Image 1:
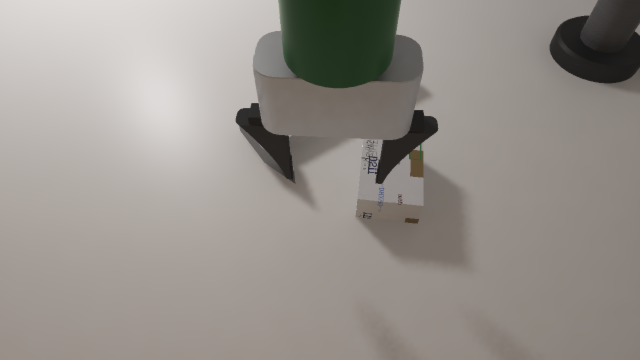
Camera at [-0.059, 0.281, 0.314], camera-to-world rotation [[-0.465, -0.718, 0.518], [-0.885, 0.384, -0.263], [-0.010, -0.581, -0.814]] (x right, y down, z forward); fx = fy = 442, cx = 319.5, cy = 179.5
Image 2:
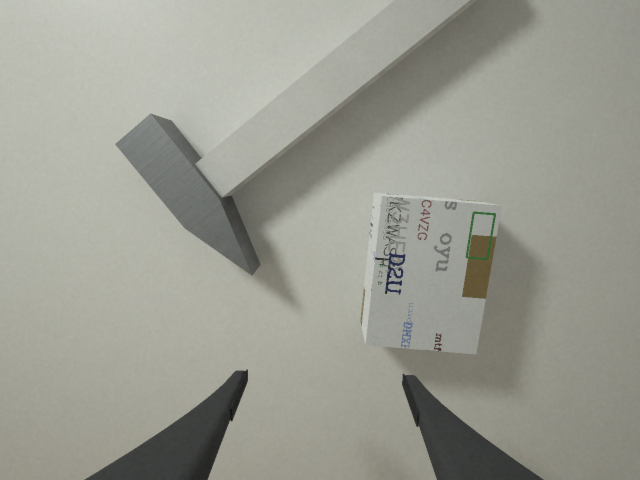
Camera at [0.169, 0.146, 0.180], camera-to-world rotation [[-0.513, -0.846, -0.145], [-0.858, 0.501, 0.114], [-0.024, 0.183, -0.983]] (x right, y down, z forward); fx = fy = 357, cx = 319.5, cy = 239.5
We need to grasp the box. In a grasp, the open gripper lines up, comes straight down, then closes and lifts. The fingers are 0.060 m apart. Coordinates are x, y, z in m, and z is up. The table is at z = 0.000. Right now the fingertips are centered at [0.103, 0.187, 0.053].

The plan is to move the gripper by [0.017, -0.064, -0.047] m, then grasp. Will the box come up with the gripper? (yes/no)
yes

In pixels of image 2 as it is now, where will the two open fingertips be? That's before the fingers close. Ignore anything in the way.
[359, 235] and [482, 238]

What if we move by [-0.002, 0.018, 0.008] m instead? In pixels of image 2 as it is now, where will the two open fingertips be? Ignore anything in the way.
[206, 413] and [367, 418]
